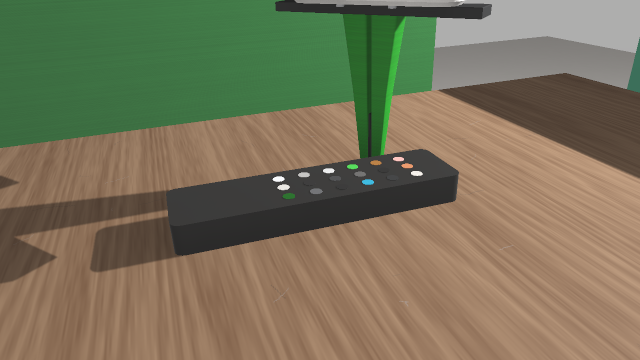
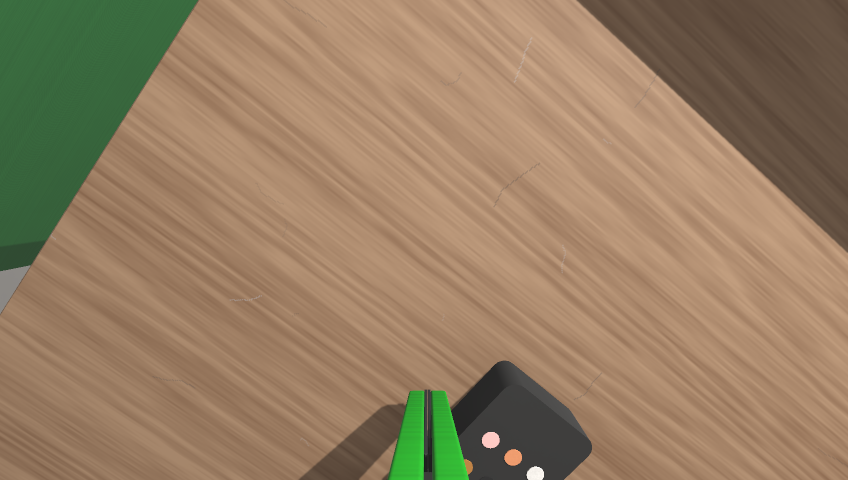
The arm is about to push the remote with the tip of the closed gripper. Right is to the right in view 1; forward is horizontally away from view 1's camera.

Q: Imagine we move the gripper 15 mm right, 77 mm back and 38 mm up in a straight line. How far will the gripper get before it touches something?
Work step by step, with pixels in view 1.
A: Path of the gripper's tip: (371, 159) to (415, 150)
Height above the table: 8 mm to 46 mm
After 10 mm, a finger hits the remote at (384, 155).
Answer: About 10 mm
